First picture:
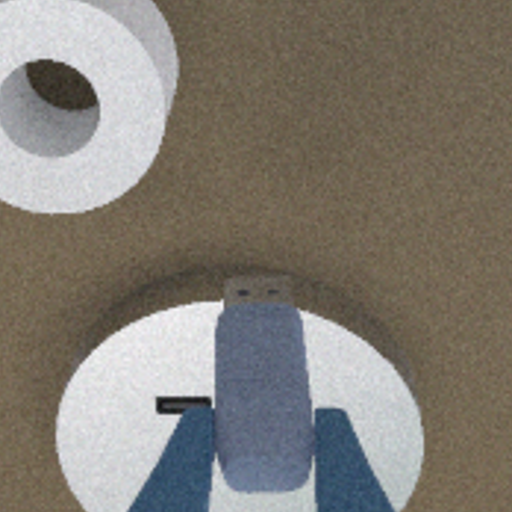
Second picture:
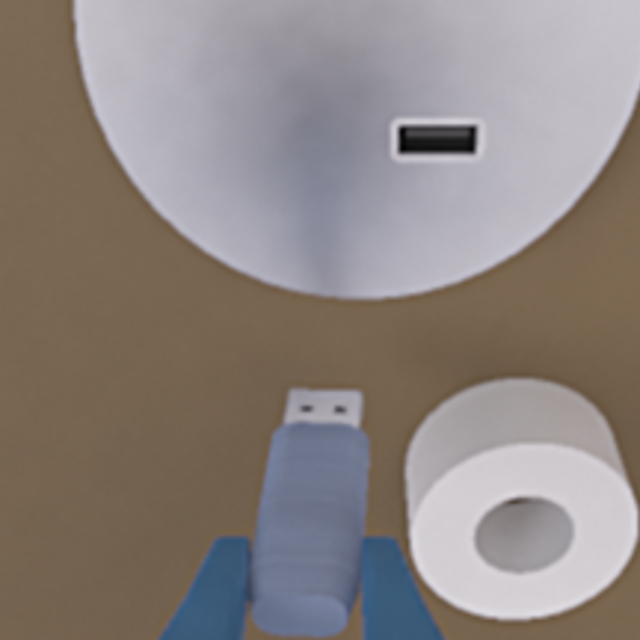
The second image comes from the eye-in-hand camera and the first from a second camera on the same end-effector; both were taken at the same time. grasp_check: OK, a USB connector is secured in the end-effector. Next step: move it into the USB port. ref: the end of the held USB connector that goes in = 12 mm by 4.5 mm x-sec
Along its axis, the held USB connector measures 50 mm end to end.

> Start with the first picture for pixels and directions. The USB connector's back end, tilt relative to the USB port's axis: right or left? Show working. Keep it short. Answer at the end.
Tip at (257, 286)
50 mm back along its center line: (266, 472)
If it were straight, that would be at (246, 474)
The difference has a component of 19.6 px right
At about 6.94 px/mm, that's 19.6 / 6.94 = 2.8 mm
Its back end leans asin(2.8 / 50) = 3° that way, so its tip points left
Final answer: Right

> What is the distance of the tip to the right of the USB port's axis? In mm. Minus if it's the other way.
12.0

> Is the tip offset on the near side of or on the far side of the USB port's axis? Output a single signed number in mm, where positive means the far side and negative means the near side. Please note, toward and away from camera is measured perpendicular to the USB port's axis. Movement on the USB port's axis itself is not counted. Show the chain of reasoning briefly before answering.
The first picture: tip at (257, 286), USB port at (183, 405)
The second picture: tip at (326, 401), USB port at (437, 139)
Let g be the gap along the axis, d the offset away from the first picture's camera, and s the offset to the right in the first picture
s ≈ 12.0 mm
In the first picture it looks -23.3 mm out along the axis: 0.64 g + 0.77 d - 0.03 s = -23.3
In the second picture it looks 36.4 mm out along the axis: 0.35 g - 0.87 d - 0.34 s = 36.4
Solving: g = 13.6 mm, d = -41.1 mm
Final answer: -41.1

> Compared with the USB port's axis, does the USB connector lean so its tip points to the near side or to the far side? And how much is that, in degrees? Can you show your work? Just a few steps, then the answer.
If it were straight, the USB connector would be seen about 32° from end-on
It's seen about 32° from end-on
Its back end leans 32 - 32 = 0°
Final answer: 0°

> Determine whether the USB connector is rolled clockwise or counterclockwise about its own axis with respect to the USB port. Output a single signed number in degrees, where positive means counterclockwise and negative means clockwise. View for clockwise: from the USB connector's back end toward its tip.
0

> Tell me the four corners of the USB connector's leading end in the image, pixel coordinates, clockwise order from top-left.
(224, 277), (289, 274), (290, 295), (225, 297)

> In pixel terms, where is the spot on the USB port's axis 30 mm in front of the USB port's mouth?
(171, 503)

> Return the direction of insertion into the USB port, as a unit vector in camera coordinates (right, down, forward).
[0.00, -0.59, 0.81]

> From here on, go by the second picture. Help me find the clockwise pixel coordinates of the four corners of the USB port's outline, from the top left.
(397, 124), (479, 124), (477, 155), (396, 155)

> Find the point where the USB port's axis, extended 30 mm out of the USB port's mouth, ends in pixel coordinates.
(453, 220)

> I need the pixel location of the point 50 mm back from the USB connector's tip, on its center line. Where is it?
(299, 613)

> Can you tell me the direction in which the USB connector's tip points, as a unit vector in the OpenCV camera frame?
[0.06, -0.60, 0.80]

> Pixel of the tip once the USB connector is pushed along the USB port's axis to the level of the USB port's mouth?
(327, 359)

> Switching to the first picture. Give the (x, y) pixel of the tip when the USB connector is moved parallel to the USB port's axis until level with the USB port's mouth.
(259, 249)
